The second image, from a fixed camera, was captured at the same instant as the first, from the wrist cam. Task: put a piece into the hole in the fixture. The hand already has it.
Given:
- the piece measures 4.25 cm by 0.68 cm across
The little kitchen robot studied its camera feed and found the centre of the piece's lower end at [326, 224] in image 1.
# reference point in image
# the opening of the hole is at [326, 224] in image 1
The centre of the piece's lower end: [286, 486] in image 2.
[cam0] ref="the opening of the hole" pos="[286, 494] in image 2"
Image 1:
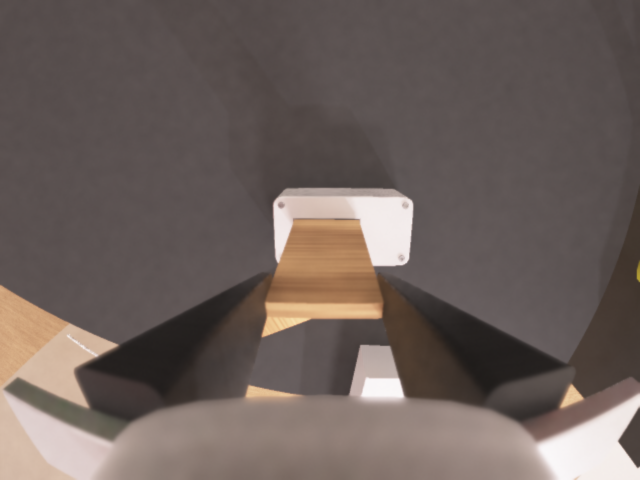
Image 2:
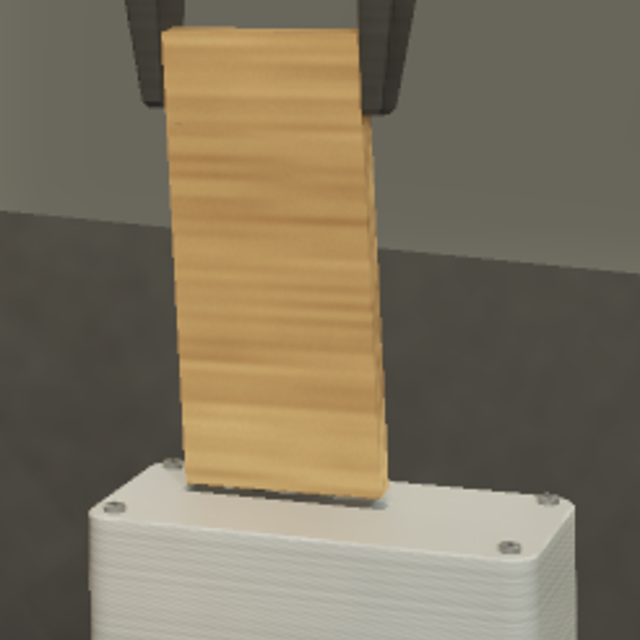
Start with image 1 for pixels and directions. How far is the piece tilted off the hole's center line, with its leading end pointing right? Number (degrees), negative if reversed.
1
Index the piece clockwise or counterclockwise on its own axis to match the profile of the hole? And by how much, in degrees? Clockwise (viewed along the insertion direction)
0°
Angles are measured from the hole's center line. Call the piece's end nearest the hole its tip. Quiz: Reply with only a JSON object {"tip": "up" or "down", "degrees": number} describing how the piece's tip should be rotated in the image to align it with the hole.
{"tip": "down", "degrees": 4}
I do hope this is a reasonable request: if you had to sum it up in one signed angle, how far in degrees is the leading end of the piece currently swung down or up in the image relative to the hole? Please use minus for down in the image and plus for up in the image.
+4°
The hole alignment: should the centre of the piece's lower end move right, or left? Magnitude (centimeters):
0.0 cm
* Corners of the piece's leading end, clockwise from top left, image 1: [294, 219], [359, 219], [358, 229], [294, 229]
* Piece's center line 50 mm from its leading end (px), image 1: [325, 256]
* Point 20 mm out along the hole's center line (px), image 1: [327, 232]
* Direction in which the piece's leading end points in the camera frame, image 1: [0.02, -0.36, 0.93]
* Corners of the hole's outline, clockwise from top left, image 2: [183, 489], [195, 481], [391, 500], [381, 509]
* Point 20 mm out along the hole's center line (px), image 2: [284, 401]
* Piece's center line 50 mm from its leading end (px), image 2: [274, 254]
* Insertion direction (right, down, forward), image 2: [0.02, 1.00, 0.02]
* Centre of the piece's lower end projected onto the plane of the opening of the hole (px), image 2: [286, 494]
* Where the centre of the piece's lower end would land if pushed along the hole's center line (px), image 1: [326, 223]
